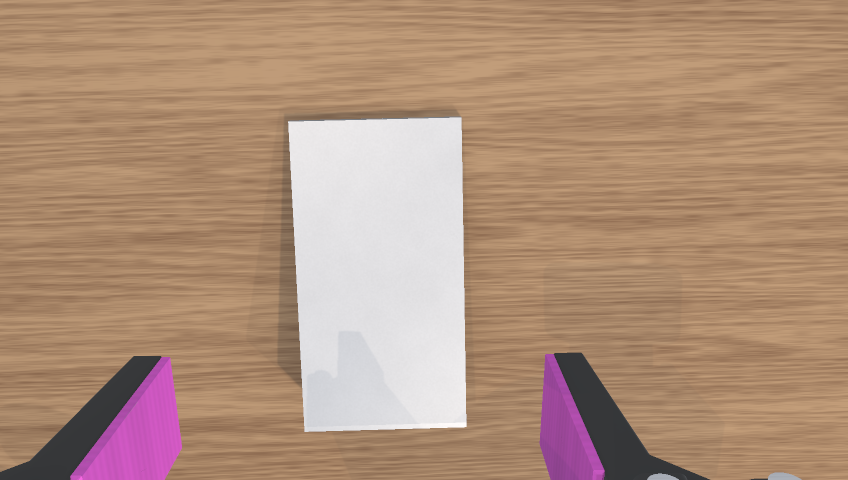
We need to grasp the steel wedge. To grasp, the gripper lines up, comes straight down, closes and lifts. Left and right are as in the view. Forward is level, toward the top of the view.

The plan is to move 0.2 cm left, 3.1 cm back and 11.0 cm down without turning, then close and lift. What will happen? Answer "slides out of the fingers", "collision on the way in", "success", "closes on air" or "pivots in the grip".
success

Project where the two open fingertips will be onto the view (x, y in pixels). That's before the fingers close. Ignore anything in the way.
[285, 311] and [473, 309]
